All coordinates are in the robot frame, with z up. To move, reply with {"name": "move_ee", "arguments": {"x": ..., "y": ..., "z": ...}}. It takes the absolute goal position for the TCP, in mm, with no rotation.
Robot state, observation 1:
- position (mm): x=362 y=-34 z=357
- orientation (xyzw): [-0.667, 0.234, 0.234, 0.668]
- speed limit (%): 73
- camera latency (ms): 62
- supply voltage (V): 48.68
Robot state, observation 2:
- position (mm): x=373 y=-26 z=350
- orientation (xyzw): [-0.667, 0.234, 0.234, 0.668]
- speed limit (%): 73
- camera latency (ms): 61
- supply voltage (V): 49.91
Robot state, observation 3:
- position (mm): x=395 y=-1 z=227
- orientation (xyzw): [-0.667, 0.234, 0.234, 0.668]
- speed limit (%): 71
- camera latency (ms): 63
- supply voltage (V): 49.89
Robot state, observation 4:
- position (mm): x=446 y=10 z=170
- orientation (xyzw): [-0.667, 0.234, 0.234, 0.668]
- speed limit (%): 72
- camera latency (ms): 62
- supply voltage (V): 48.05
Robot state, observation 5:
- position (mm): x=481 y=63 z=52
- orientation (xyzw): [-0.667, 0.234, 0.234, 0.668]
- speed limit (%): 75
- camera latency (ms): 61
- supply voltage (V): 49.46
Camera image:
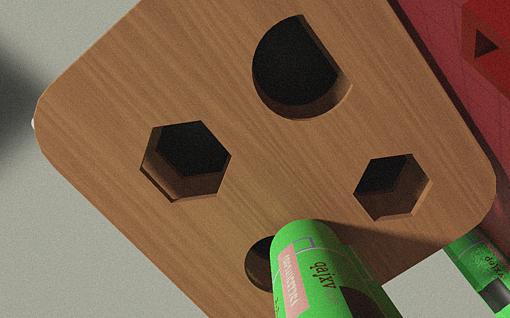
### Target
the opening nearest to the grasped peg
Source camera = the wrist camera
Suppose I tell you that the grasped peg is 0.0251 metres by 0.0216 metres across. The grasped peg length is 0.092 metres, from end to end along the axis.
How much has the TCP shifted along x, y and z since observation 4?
x=35 y=53 z=-118

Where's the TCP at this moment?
x=481 y=63 z=52
